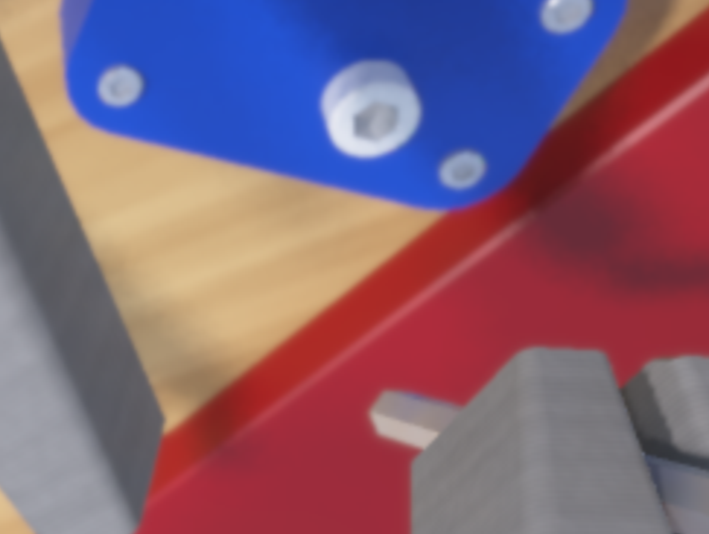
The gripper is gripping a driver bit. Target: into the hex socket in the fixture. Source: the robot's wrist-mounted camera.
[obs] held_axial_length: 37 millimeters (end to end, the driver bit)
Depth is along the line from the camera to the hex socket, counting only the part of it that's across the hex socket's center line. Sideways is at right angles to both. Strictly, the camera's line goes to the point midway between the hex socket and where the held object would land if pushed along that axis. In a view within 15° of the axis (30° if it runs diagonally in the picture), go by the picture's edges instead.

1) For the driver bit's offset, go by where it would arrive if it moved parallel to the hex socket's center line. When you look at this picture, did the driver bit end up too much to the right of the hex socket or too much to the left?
left
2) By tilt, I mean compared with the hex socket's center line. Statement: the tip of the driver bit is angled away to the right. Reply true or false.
false
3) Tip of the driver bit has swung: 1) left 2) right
1
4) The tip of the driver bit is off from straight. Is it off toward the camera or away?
away
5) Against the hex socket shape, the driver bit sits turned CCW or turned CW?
CCW
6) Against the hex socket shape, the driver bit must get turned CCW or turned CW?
CW
